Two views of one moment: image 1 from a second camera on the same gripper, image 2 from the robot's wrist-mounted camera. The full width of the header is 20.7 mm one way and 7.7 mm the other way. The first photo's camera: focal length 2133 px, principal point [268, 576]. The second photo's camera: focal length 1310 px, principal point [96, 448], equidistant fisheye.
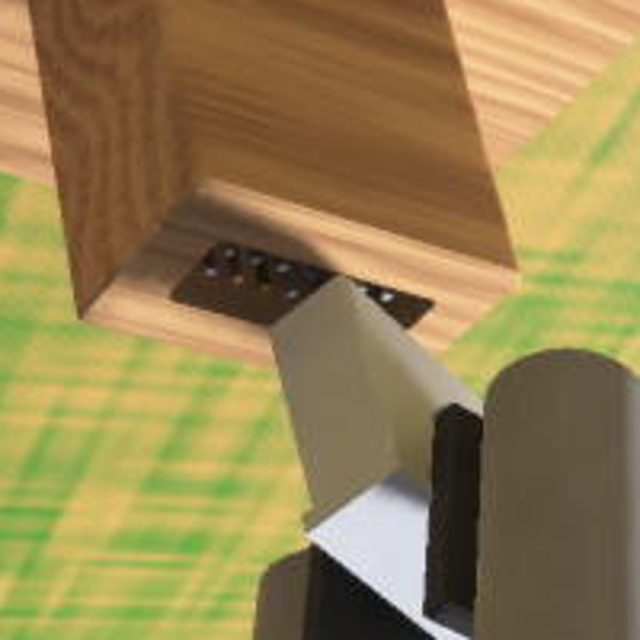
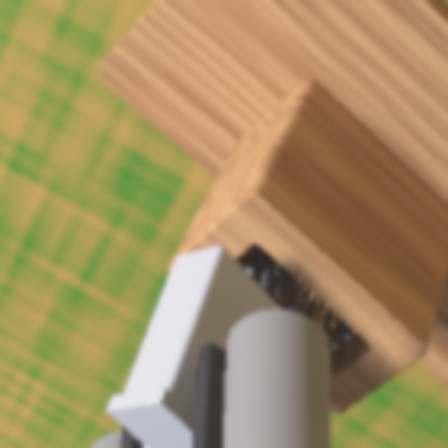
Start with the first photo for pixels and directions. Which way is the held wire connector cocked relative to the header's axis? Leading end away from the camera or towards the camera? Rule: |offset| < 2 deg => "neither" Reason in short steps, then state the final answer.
If it were straight, the held wire connector would be seen about 57° from end-on
It's seen about 40° from end-on
Its tail end leans 57 - 40 = 17° towards the camera, so its leading end points away from the camera
Answer: Away
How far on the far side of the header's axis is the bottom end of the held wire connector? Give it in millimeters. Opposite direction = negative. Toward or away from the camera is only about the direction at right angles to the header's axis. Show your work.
The first photo: leading end at [385, 374], header at [304, 300]
The second photo: leading end at [247, 301], header at [296, 310]
Let g be the gap along the axis, d the offset away from the first photo's camera, and s the offset to the right in the first photo
s ≈ 4.8 mm
In the first photo it looks 6.9 mm out along the axis: 0.82 g + 0.57 d - 0.01 s = 6.9
In the second photo it looks 1.2 mm out along the axis: 0.62 g - 0.74 d + 0.26 s = 1.2
Solving: g = 5.3 mm, d = 4.5 mm
Answer: +4.5
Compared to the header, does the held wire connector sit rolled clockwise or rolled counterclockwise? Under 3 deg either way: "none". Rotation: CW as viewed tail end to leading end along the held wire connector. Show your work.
Across its leading end, its midline runs from [348, 402] to [423, 346]
Matched to the header, that would run from [359, 409] to [412, 338]
So it's rolled about 18° clockwise
Answer: Clockwise
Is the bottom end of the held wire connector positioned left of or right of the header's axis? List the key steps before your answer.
Leading end at [385, 374], header at [304, 300]
Gap along the axis ≈ 5.3 mm
Pushed straight in, it lands at [372, 318]
Its miss has a component of 62.5 px right
Scale that way ≈ 12.99 px/mm
Offset = 62.5 / 12.99 = 4.8 mm
Answer: Right
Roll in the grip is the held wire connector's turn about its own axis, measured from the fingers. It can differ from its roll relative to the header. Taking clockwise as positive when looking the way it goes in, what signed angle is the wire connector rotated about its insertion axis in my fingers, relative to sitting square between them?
17°
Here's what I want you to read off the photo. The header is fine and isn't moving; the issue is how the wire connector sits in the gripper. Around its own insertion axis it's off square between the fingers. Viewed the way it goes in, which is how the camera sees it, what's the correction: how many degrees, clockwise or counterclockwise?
17 degrees counterclockwise
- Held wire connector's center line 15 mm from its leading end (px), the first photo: [425, 503]
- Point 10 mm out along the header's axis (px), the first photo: [328, 409]
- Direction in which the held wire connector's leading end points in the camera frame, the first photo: [-0.15, -0.69, 0.71]
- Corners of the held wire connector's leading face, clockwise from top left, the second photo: [174, 255], [222, 243], [316, 346], [269, 354]
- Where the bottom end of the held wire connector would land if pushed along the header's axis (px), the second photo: [258, 277]
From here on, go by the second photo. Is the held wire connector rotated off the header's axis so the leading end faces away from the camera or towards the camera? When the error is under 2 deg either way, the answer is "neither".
Towards
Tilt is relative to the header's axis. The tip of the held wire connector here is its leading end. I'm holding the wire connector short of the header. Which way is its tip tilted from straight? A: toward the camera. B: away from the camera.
A
